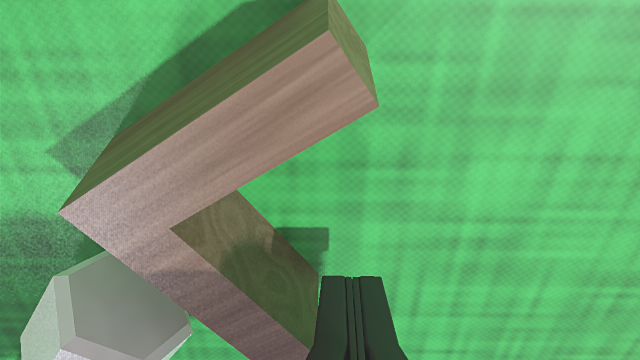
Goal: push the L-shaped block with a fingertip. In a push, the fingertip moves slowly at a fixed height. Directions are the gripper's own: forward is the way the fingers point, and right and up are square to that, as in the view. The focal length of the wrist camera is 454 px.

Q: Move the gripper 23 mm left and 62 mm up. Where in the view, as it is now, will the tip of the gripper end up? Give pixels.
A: [256, 78]

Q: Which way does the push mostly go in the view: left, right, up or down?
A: up

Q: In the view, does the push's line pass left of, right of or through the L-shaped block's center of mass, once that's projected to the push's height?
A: Right of it

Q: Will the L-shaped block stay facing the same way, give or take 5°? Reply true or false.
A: false

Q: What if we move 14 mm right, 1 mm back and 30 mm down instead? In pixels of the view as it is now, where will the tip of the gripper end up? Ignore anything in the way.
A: [388, 355]

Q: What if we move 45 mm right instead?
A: [508, 291]

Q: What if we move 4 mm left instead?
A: [336, 288]
